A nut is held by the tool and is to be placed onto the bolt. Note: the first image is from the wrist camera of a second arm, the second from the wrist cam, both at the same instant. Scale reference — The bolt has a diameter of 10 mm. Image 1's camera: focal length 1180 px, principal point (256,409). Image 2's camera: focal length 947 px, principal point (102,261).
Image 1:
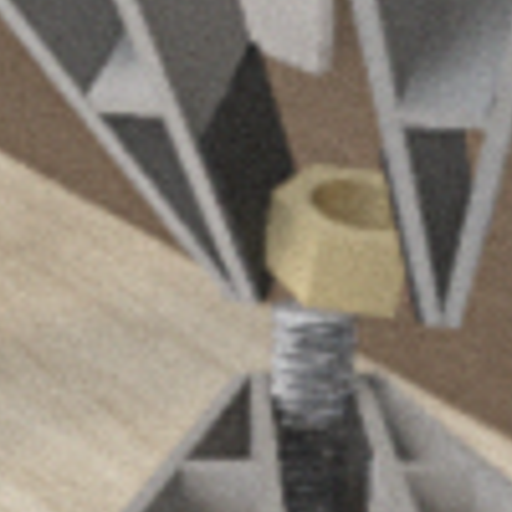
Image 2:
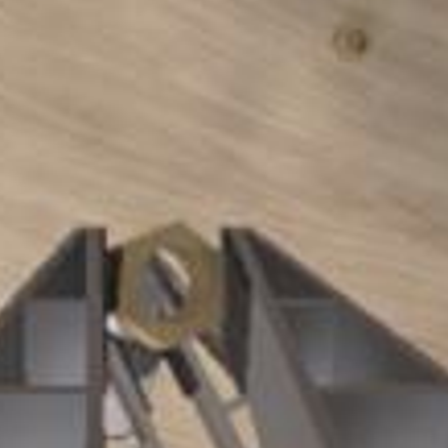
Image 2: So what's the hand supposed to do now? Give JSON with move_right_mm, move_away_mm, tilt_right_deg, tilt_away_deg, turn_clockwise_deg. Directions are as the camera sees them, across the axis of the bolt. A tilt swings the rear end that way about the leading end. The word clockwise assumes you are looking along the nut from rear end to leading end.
{"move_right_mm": -3.2, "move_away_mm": -0.8, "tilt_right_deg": -18, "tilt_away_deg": 12, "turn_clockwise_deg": 0}
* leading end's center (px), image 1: (344,273)
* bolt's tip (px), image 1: (314,307)
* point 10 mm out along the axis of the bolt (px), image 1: (317,217)
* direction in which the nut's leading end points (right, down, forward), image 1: [-0.15, 0.78, 0.61]
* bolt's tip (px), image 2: (132,293)
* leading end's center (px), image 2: (154,284)
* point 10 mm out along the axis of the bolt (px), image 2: (135,274)
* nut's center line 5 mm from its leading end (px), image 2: (166,284)
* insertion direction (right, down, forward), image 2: [-0.01, 0.30, 0.95]
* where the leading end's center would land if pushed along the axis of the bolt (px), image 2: (153,292)
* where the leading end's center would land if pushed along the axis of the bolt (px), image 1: (343,310)
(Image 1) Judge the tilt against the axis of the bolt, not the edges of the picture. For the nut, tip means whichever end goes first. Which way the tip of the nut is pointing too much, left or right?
It points too much to the left.
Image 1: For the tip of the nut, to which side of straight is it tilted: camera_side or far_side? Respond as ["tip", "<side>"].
["tip", "far_side"]
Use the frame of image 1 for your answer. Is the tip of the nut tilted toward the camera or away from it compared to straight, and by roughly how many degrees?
Away from the camera, 20°
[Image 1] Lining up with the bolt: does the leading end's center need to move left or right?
left
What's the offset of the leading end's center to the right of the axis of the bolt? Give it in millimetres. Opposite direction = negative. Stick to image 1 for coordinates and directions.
3
